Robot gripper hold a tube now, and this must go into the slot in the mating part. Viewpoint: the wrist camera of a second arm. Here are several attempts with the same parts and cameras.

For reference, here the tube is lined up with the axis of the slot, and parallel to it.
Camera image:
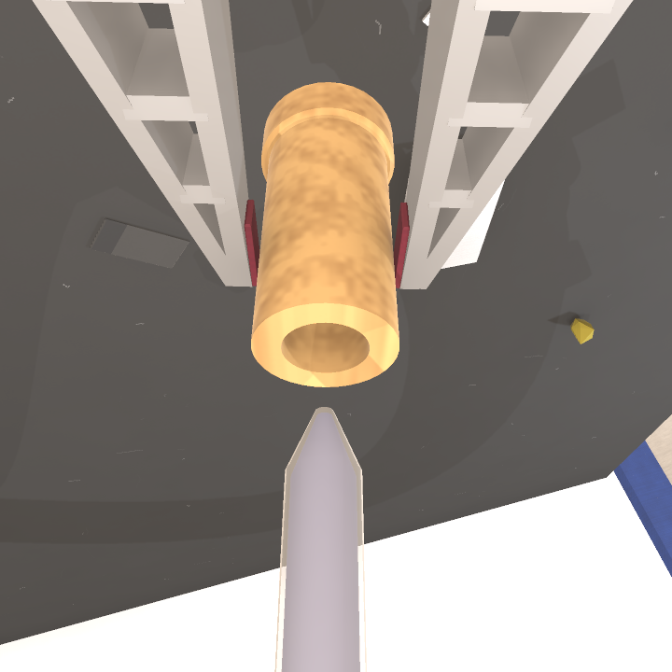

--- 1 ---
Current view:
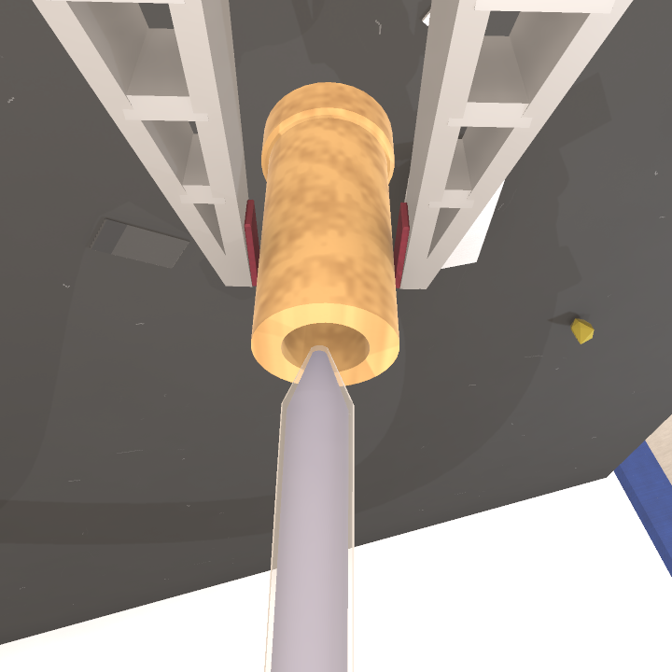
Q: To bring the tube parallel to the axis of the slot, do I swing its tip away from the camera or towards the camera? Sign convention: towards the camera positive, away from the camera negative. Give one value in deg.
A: -5
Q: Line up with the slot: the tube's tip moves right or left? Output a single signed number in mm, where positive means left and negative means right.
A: -0.9
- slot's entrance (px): (325,349)

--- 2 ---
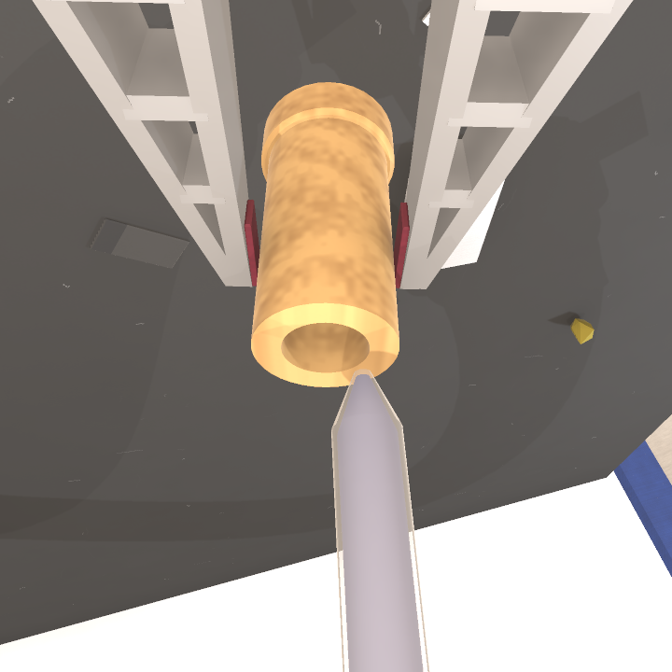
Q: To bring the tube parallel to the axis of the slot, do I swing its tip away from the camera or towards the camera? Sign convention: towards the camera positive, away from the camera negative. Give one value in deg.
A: -4
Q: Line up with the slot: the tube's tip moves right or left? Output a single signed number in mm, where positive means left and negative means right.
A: 5.7
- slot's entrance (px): (325,349)

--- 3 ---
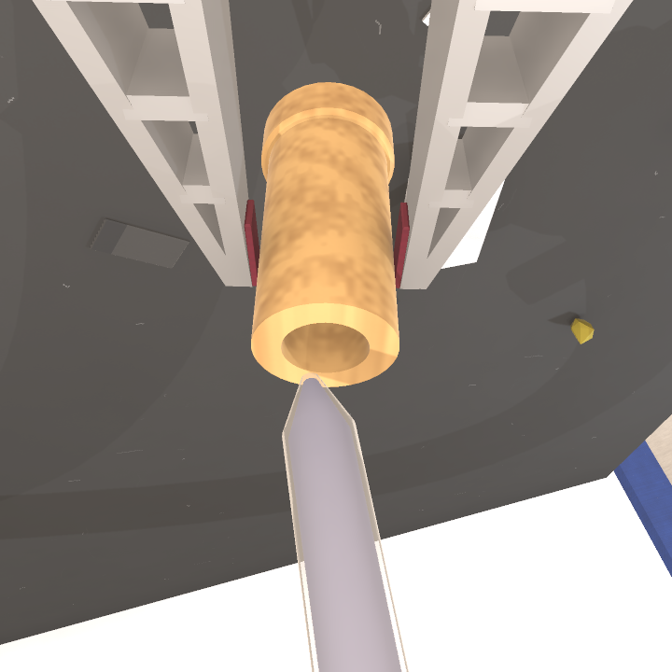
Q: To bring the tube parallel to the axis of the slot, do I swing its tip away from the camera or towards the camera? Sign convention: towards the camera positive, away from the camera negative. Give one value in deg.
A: 5
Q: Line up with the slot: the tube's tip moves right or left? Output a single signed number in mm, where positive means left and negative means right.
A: -2.3
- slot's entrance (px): (325,349)

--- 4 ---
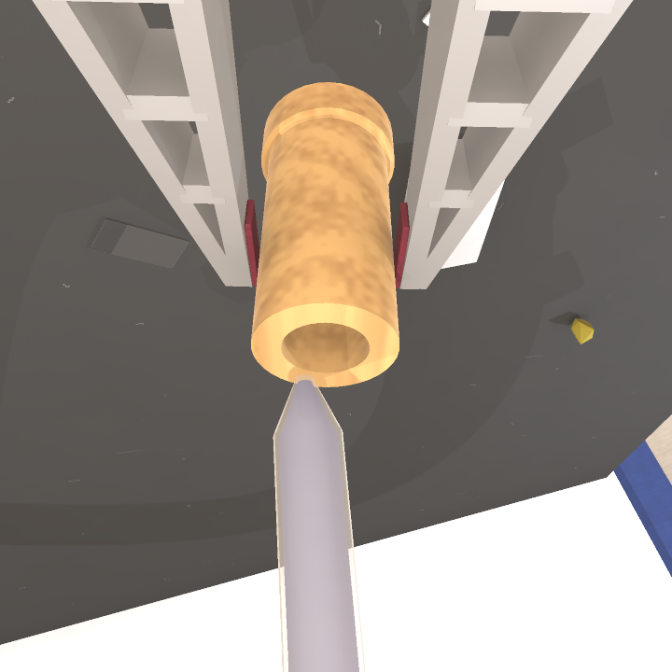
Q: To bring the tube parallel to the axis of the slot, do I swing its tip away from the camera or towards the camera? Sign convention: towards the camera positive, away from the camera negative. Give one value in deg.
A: -6
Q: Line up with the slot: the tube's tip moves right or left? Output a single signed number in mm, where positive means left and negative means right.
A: -3.2
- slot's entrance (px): (325,349)

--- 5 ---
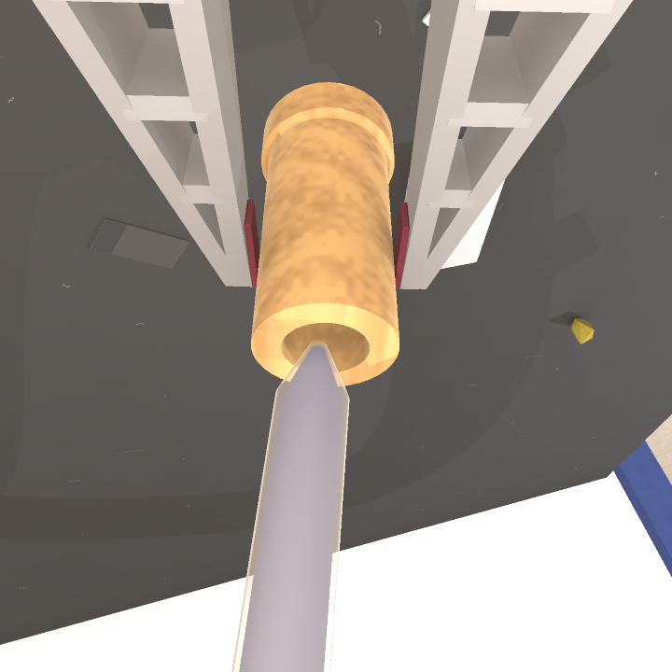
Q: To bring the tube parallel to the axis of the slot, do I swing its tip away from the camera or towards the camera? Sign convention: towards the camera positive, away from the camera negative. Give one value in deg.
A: 4
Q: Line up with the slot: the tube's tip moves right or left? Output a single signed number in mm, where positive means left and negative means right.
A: -1.1
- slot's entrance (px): (325,349)

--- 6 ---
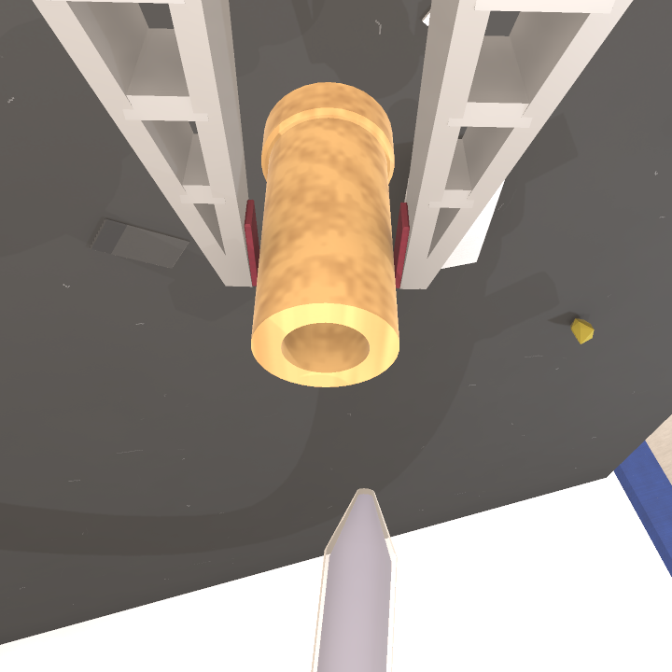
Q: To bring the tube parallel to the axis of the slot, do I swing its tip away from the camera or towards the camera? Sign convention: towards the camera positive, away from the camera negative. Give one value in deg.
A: -1
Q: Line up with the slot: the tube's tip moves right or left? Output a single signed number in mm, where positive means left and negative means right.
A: 6.0
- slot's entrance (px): (325,349)

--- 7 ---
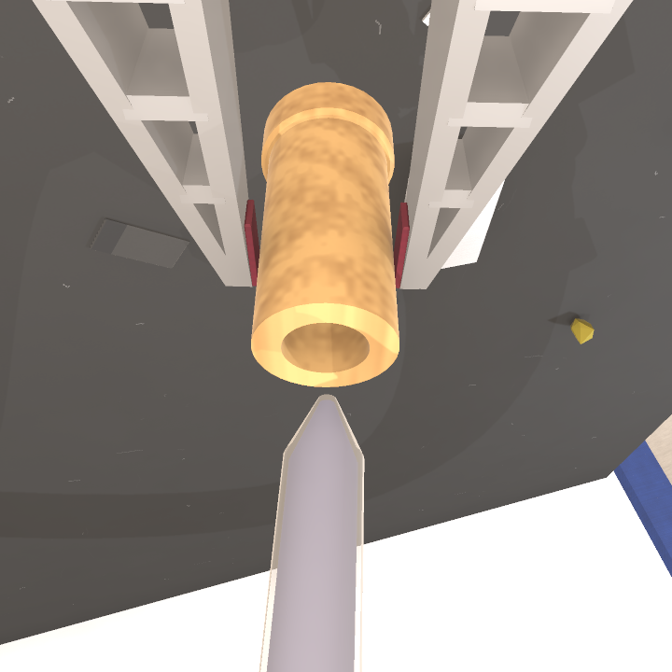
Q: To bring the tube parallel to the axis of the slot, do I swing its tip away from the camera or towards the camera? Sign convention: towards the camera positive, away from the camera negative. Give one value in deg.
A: 7
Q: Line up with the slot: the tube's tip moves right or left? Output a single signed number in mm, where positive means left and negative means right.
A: 0.4
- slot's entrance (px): (325,349)
